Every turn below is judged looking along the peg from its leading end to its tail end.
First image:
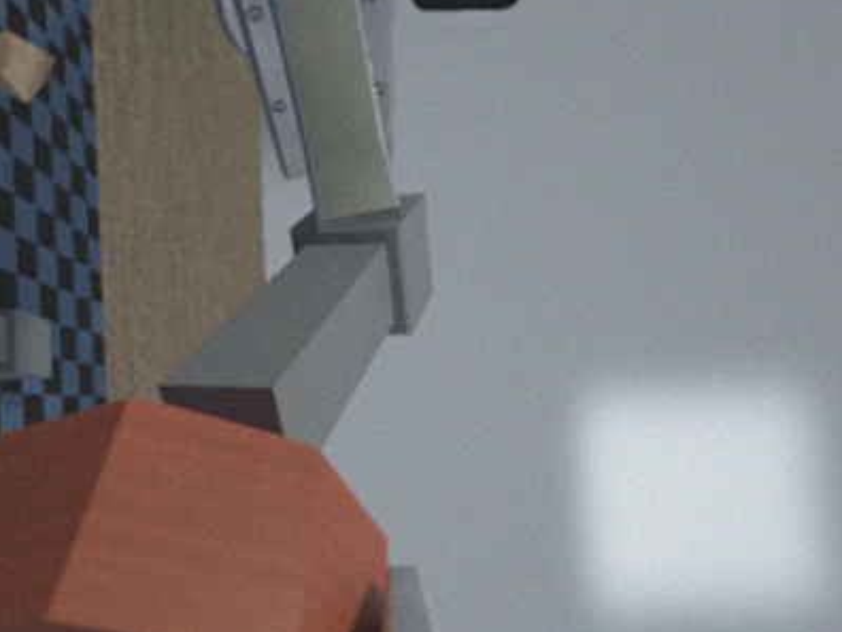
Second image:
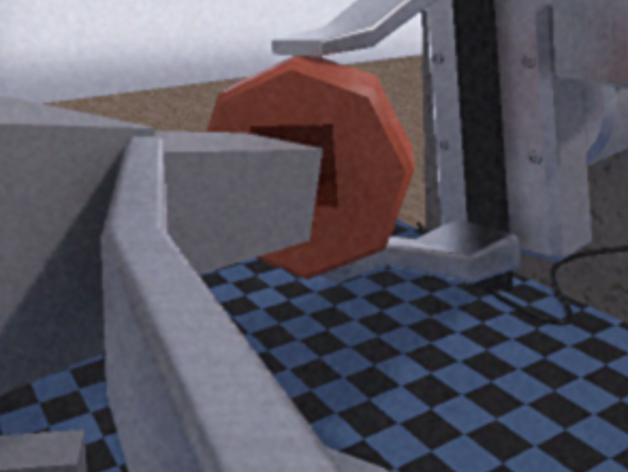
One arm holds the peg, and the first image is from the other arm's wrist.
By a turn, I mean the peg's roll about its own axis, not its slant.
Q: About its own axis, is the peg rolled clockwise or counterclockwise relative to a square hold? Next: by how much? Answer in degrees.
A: 10° counterclockwise
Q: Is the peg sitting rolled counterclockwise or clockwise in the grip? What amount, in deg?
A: 10° counterclockwise
